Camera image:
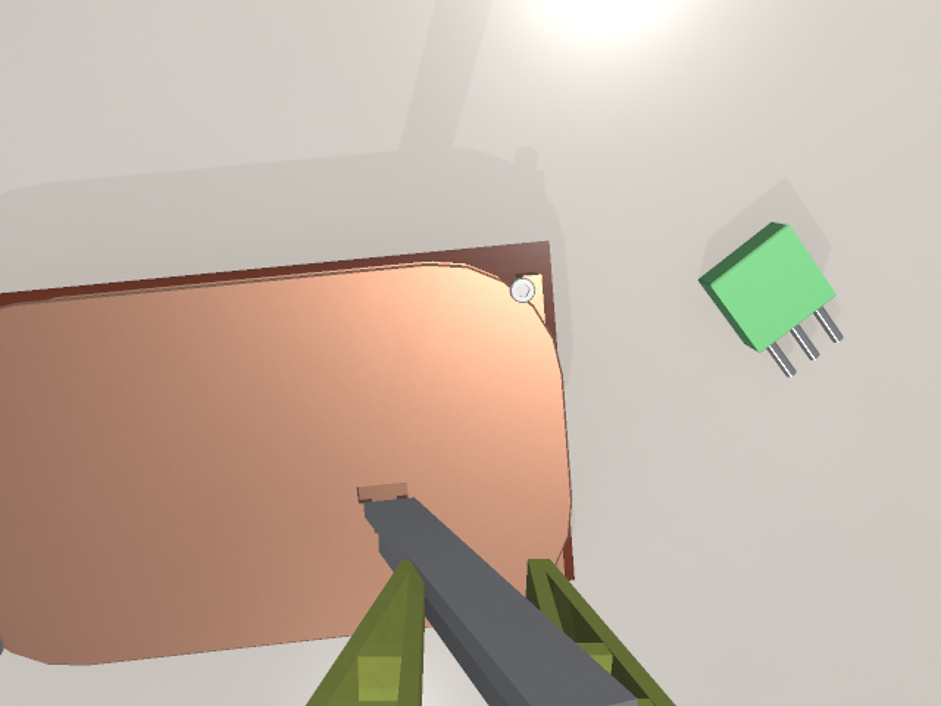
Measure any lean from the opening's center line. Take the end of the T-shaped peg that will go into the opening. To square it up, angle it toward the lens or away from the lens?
Toward the lens
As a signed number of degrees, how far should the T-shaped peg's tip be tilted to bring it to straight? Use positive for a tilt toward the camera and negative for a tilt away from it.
+9°
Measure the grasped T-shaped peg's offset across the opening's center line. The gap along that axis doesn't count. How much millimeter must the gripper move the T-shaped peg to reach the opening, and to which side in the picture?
1.3 mm to the left
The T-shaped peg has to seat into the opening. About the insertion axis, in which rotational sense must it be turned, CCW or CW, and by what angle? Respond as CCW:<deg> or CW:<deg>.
CCW:6
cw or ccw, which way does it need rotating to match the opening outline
ccw
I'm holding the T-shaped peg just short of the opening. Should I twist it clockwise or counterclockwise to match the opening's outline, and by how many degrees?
Counterclockwise, 6 degrees.
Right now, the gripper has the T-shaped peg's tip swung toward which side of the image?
Left
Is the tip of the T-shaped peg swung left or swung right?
It's swung left.
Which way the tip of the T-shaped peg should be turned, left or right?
It should be turned to the right.
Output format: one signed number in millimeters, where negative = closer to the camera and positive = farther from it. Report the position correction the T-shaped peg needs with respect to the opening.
3.6
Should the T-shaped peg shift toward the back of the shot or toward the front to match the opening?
Toward the back
